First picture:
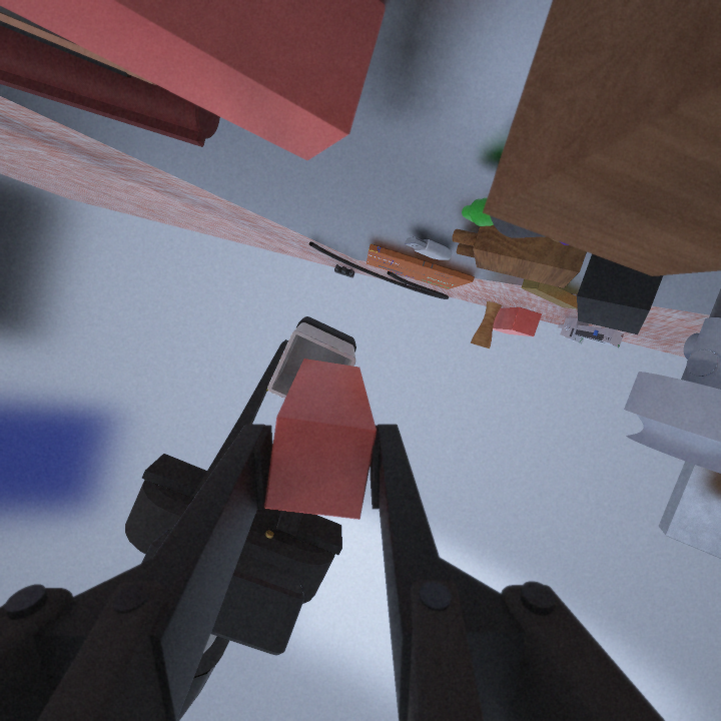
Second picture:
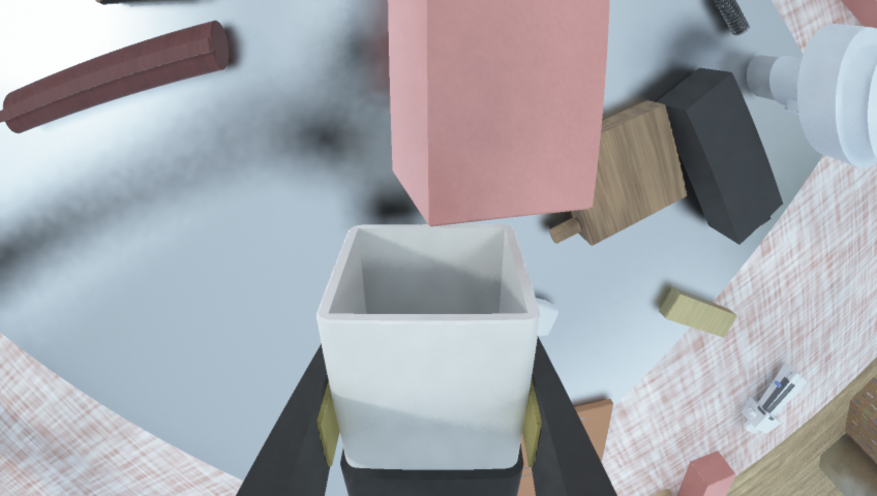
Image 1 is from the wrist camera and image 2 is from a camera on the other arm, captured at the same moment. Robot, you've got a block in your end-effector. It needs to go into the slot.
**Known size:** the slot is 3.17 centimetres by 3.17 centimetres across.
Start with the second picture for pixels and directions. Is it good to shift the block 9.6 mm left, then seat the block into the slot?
Not yet. Roll the block 16° clockwise, as seen from its rear end. Then make that move, and guide it straight in.
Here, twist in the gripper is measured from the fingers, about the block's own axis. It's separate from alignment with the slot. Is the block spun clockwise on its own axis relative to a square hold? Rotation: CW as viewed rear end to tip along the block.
yes
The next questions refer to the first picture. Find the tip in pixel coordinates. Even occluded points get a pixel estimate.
(327,389)
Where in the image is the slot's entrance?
(311,374)
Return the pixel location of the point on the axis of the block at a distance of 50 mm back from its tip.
(324,425)
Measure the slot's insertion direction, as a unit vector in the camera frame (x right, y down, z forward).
[-0.04, -0.20, 0.98]
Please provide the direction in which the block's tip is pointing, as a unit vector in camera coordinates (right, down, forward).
[-0.06, -0.19, 0.98]
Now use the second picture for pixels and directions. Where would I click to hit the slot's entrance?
(429,264)
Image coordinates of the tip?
(484,188)
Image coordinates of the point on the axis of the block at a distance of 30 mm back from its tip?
(488,11)
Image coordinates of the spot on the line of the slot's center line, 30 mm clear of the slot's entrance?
(426,101)
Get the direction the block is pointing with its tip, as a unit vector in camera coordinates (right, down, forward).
[0.00, 0.89, 0.45]
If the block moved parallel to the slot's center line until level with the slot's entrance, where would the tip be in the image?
(481,263)
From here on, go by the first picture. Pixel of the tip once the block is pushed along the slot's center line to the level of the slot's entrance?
(328,381)
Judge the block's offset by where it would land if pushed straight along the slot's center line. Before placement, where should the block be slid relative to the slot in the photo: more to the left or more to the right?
It should be slid more to the left.
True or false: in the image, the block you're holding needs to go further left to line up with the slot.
True
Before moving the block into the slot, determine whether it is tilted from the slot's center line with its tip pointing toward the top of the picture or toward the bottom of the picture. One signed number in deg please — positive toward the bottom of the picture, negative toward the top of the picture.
1
